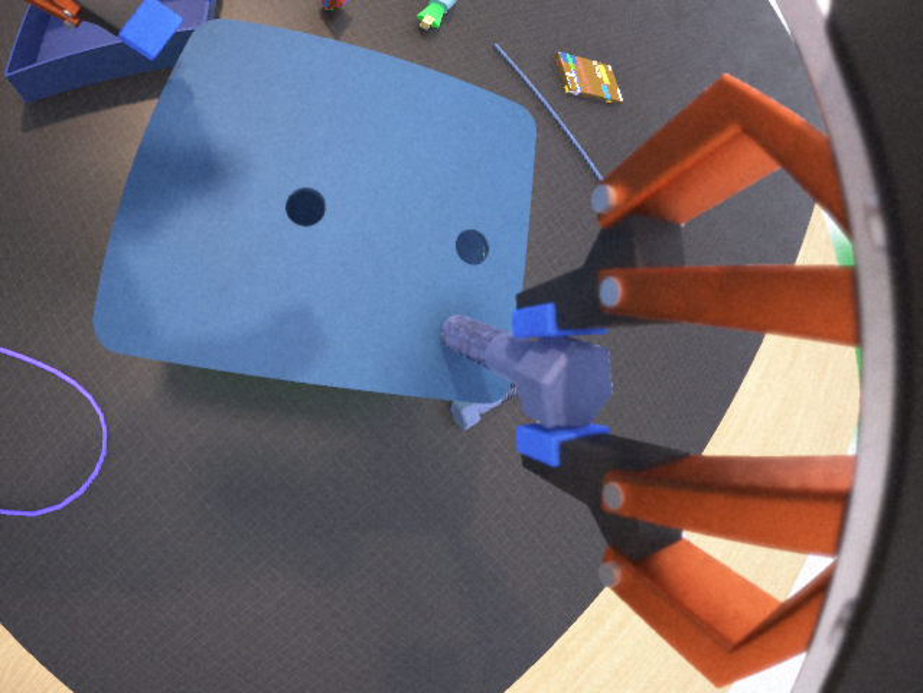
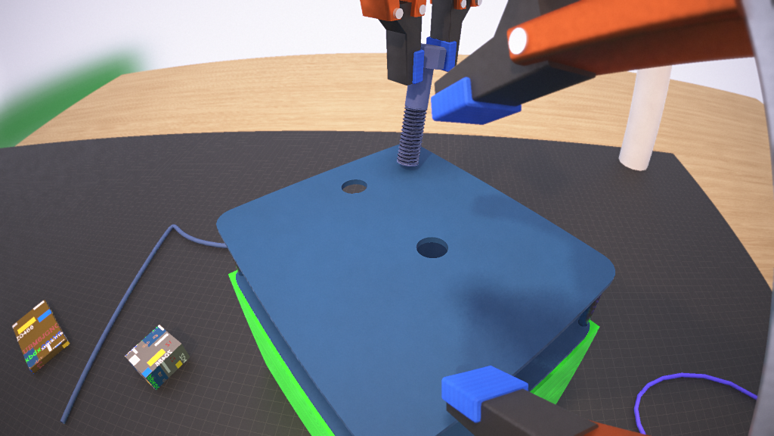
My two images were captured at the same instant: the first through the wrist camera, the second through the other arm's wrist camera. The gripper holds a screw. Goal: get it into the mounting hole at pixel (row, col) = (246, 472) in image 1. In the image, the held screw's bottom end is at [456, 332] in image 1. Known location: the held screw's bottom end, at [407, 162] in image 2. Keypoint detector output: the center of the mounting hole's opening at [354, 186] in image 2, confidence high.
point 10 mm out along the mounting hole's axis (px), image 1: [486, 240]
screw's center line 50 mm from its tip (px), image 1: [547, 373]
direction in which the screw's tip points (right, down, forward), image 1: [-0.43, -0.22, 0.88]
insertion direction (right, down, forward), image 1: [-0.43, 0.02, 0.90]
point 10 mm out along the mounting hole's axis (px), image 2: [352, 169]
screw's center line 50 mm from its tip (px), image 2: [421, 69]
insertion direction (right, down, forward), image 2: [0.03, 0.80, 0.60]
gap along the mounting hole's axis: 0.37 cm
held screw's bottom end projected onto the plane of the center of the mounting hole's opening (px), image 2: [407, 169]
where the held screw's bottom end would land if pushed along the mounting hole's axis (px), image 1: [452, 332]
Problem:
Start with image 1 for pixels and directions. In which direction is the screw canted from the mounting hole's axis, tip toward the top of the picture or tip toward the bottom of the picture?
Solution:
up
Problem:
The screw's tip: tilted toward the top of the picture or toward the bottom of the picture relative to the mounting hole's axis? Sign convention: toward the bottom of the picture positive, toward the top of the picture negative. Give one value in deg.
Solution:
-13
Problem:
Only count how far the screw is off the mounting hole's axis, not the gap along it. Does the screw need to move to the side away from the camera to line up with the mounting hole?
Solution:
Yes
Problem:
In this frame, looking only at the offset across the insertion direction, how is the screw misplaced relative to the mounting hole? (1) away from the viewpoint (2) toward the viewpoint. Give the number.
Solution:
2
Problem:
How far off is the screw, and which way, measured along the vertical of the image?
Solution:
26.1 mm toward the bottom
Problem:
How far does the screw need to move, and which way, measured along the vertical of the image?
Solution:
26.1 mm toward the top
